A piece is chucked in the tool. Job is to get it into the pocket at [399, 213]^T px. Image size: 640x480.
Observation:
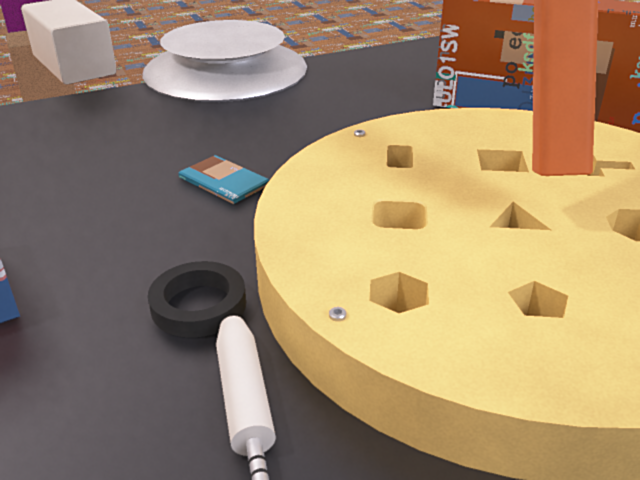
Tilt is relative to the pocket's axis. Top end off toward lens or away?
away
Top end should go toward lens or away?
toward
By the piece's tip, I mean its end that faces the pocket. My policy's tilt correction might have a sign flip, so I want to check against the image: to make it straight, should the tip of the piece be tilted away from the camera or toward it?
The tip should be tilted away from the camera.
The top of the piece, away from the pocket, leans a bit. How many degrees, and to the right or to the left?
8.3° to the left
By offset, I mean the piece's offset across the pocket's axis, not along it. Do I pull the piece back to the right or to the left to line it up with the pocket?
left
